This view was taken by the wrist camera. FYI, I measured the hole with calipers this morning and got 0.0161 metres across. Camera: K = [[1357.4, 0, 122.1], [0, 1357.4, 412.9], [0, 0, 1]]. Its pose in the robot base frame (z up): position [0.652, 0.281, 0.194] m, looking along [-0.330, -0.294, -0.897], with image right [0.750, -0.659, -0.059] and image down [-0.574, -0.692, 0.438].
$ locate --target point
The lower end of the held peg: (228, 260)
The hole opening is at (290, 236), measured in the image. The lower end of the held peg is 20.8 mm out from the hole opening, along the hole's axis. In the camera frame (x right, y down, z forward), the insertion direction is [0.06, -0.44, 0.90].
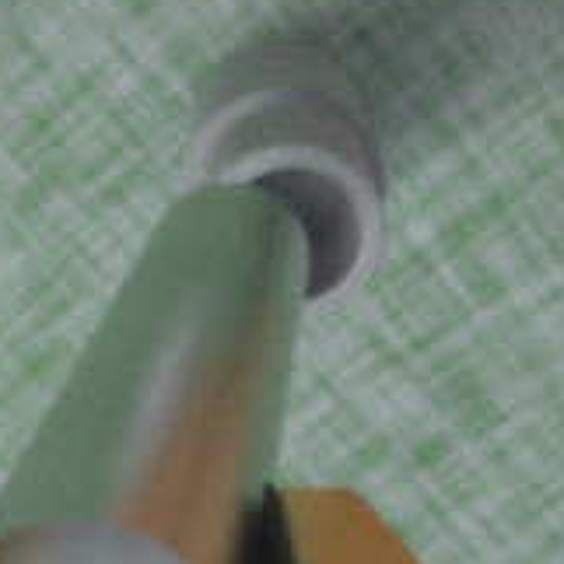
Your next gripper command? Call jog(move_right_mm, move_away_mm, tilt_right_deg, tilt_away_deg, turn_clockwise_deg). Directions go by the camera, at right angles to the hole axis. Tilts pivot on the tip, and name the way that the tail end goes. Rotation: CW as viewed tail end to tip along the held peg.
jog(6.6, 5.3, 6, 5, 0)
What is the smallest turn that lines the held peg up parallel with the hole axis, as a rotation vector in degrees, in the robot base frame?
[7, 2, 0]
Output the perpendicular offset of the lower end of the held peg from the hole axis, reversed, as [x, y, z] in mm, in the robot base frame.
[2.6, -8.1, 0.0]
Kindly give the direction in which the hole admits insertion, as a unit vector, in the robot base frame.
[0.00, 0.00, -1.00]
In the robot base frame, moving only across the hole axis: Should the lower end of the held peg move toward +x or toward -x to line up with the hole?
+x
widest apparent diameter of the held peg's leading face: 160 px
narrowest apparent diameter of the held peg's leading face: 153 px
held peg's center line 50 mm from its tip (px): (151, 473)
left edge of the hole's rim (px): (219, 244)
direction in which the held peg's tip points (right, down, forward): [0.17, -0.37, 0.91]
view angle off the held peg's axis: 17°
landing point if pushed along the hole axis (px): (226, 197)
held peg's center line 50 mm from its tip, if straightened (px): (236, 522)
